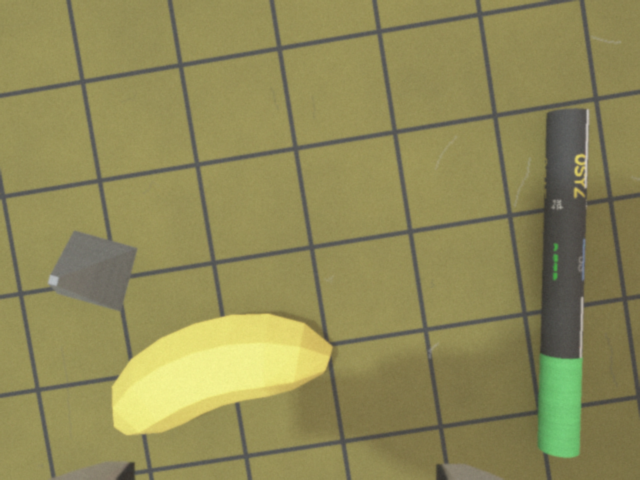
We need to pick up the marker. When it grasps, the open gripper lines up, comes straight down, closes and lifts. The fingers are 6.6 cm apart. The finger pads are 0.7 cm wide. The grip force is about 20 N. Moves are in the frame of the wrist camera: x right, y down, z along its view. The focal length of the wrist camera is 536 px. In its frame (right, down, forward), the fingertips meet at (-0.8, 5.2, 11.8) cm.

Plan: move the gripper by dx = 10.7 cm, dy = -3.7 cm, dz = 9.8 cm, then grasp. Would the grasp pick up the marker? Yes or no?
No

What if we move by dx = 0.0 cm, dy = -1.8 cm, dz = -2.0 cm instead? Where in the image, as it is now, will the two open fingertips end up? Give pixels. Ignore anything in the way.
(99, 425) and (458, 427)

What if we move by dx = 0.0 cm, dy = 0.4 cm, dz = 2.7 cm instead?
(170, 448) and (413, 450)

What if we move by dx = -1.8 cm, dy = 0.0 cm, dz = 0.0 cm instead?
(54, 477) and (353, 479)

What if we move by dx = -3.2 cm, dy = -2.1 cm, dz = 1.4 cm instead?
(26, 365) and (293, 366)

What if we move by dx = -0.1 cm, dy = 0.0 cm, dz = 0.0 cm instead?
(132, 477) and (432, 479)
